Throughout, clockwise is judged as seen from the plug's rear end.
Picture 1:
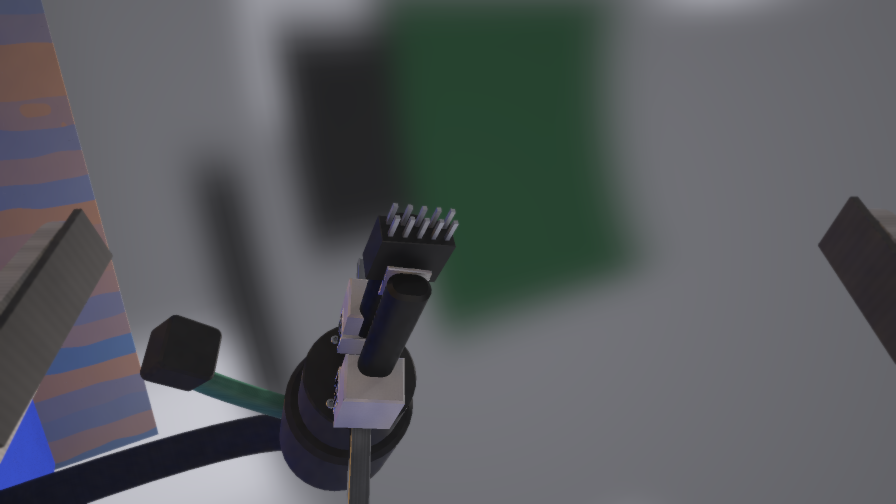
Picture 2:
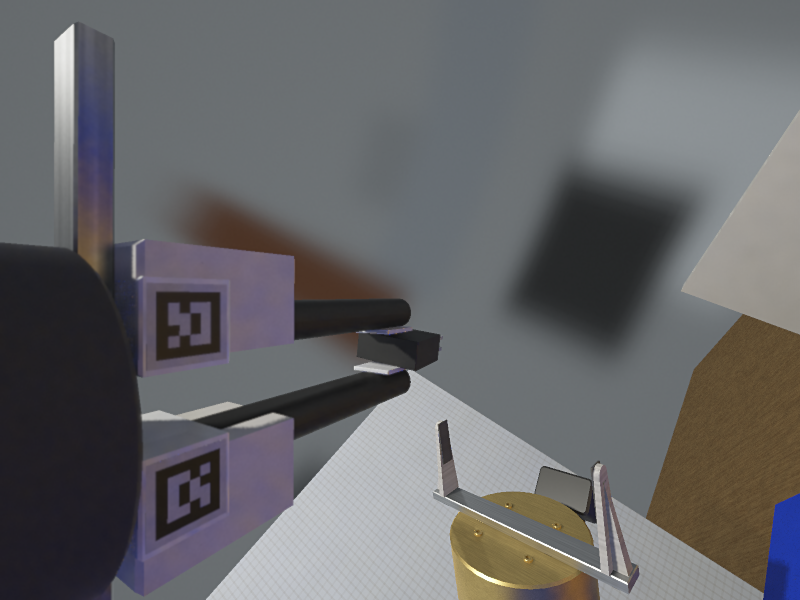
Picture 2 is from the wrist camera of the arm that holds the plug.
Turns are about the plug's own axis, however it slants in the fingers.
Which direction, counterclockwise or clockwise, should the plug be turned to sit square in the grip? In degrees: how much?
7° counterclockwise
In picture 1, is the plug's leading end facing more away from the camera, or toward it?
toward
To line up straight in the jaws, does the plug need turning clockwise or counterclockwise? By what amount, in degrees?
7° counterclockwise
